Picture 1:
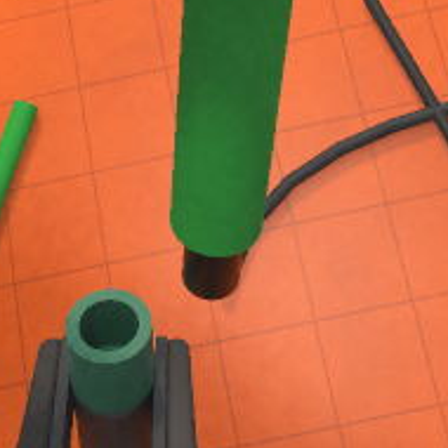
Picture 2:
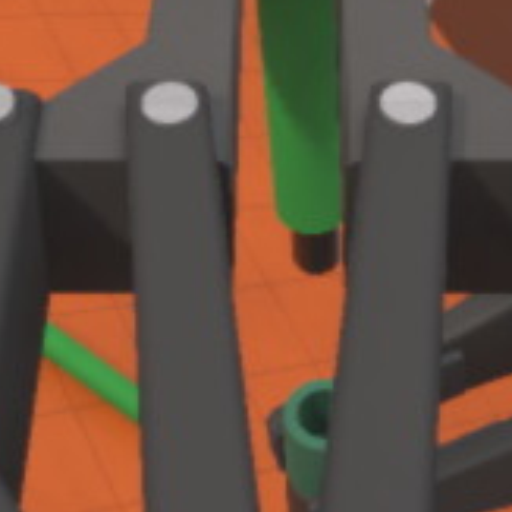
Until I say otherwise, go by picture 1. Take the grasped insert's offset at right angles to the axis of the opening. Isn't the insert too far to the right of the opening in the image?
Yes
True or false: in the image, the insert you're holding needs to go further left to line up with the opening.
True
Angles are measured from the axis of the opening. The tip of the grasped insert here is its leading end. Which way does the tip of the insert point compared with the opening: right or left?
Left
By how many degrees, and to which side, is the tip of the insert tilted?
3.5° to the left
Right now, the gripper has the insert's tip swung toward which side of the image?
Left
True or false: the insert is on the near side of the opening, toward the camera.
True
